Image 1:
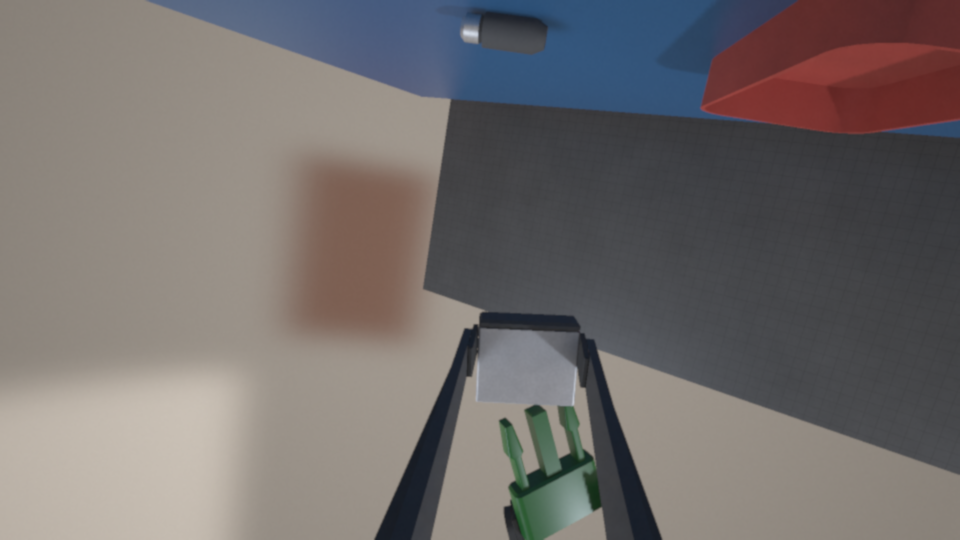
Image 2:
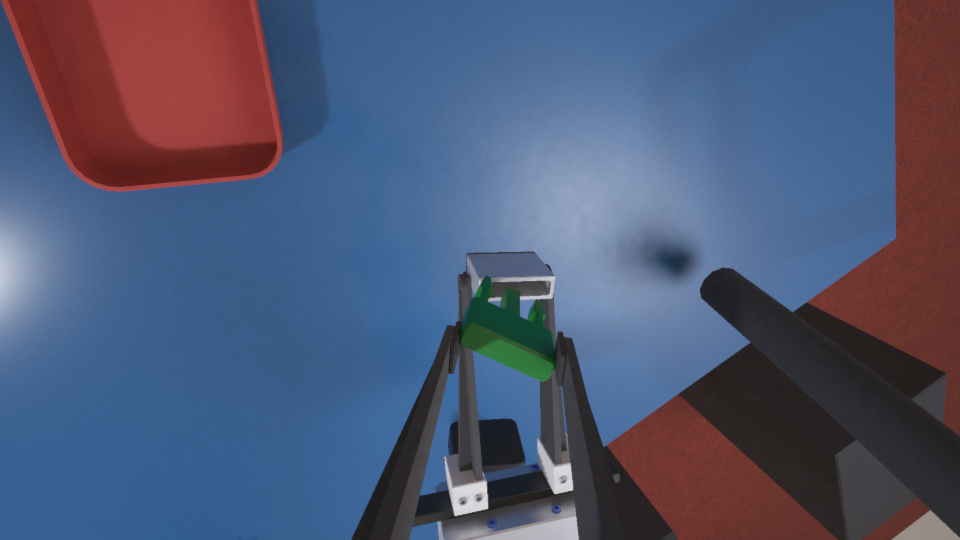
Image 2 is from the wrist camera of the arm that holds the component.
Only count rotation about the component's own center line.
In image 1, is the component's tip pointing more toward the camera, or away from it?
Toward
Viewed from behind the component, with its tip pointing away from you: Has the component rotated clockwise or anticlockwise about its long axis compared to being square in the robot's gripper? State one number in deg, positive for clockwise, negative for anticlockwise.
21
